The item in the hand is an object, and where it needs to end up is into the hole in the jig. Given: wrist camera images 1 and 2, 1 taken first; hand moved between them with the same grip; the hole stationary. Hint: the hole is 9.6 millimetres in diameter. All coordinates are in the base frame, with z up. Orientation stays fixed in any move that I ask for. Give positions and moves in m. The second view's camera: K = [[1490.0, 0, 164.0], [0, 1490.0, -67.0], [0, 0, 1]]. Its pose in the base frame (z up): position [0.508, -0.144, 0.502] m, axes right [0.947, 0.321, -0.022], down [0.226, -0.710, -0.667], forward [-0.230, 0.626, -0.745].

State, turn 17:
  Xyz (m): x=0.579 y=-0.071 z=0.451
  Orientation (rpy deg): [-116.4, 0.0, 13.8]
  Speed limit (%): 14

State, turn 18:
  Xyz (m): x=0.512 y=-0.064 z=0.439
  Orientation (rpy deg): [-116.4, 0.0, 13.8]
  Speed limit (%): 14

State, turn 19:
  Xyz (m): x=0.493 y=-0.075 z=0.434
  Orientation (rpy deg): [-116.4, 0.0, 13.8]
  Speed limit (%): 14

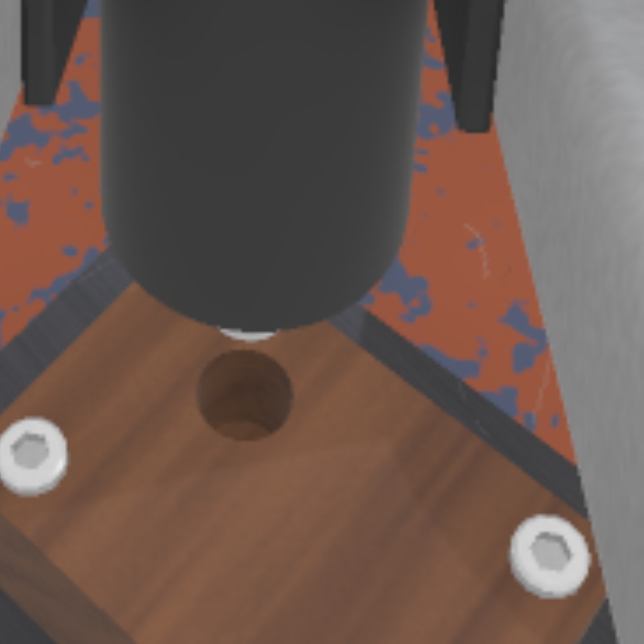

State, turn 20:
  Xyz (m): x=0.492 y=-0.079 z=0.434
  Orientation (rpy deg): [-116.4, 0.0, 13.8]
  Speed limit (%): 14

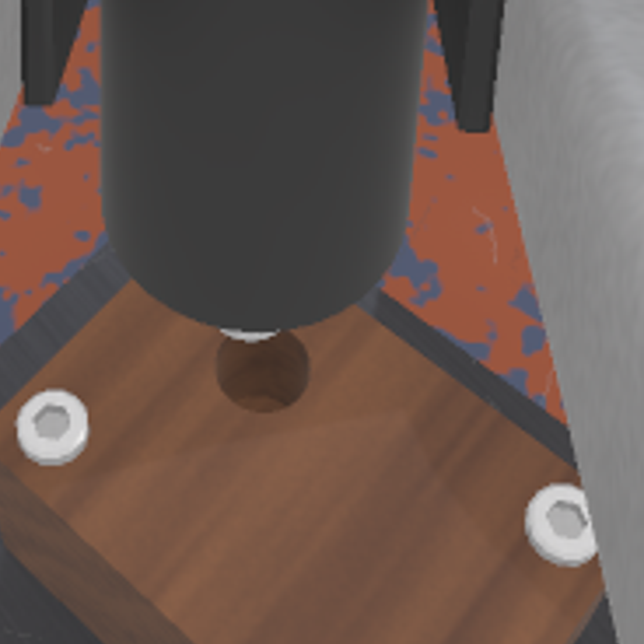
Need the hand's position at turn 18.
x=0.512 y=-0.064 z=0.439

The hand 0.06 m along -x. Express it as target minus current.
x=-0.060 y=0.000 z=0.000
